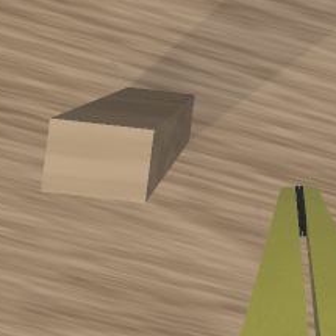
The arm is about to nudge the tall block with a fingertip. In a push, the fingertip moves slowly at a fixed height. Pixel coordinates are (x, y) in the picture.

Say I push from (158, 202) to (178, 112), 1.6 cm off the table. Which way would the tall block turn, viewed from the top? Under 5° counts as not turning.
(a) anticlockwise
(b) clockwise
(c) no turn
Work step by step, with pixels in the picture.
In the picture, it goes mostly up.
The center of mass is at (134, 132). Projected to the push's height, it's at (153, 118).
The push's line passes right of the center of mass.
Pushing up, right of the center of mass, turns it counterclockwise.
Answer: a
